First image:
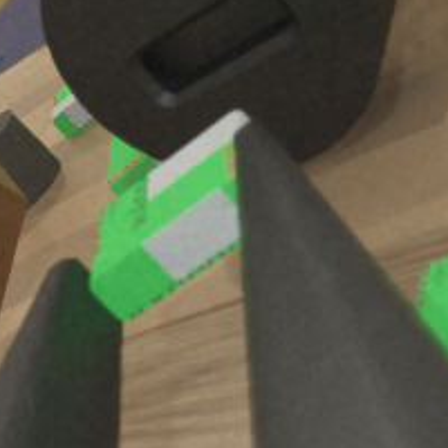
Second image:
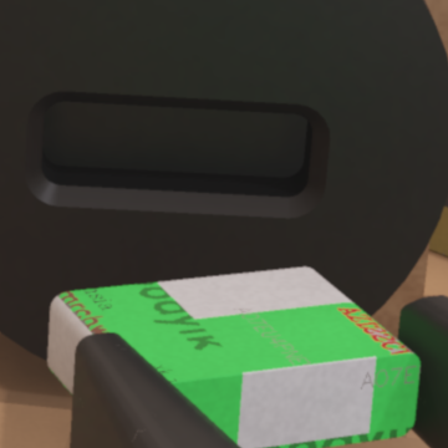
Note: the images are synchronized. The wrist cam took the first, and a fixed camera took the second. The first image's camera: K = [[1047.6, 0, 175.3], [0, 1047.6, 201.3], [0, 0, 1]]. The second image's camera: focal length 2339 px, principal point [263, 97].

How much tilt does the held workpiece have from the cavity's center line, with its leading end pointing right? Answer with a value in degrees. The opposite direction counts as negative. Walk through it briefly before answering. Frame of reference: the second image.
Leading end at [185, 319]
20 mm back along its center line: [262, 394]
If it were straight, that would be at [191, 401]
The difference has a component of 71.4 px right
At about 9.87 px/mm, that's 71.4 / 9.87 = 7.2 mm
Its back end leans asin(7.2 / 20) = 21° that way, so its leading end points left
=> -21
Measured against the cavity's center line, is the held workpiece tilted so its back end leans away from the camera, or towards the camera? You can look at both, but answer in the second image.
away
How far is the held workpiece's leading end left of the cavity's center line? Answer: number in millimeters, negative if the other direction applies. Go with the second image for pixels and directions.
0.7
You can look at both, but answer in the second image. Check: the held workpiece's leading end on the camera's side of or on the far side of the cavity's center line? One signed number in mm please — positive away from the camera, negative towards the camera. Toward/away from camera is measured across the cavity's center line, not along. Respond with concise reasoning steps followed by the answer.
The second image: leading end at [185, 319], cavity at [177, 155]
The first image: leading end at [183, 180], cavity at [210, 47]
Let g be the gap along the axis, d the offset away from the second image's camera, and s the offset to the right in the second image
s ≈ -0.7 mm
In the second image it looks 17.9 mm out along the axis: 0.35 g + 0.94 d = 17.9
In the first image it looks 22.6 mm out along the axis: 0.58 g + 0.3 d - 0.76 s = 22.6
Solving: g = 34.9 mm, d = 6.0 mm
=> 6.0
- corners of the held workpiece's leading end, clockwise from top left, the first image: [95, 213], [239, 106], [273, 147], [130, 250]
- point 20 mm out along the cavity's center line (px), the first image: [183, 106]
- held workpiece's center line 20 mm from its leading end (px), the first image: [183, 236]
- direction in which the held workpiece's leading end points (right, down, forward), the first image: [0.00, -0.45, 0.89]
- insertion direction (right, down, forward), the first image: [0.27, -0.64, 0.72]
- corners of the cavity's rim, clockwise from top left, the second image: [44, 105], [315, 120], [307, 204], [40, 190]
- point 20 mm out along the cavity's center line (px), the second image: [182, 216]
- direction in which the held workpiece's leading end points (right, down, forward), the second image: [-0.42, -0.30, 0.86]
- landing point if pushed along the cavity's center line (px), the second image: [175, 200]
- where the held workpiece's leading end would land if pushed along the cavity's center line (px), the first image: [230, 69]
